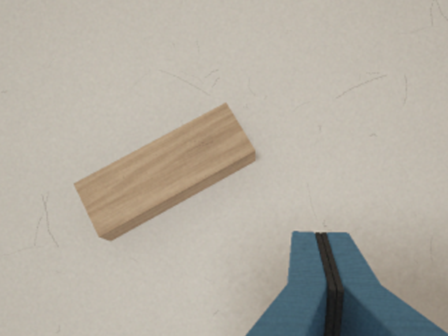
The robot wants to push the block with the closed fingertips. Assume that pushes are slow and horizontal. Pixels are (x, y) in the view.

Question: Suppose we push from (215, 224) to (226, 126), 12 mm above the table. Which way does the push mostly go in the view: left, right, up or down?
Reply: up

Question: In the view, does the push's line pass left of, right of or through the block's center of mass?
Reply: Right of it

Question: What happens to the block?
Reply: It slides, and turns counterclockwise by about 30° (seen from above).
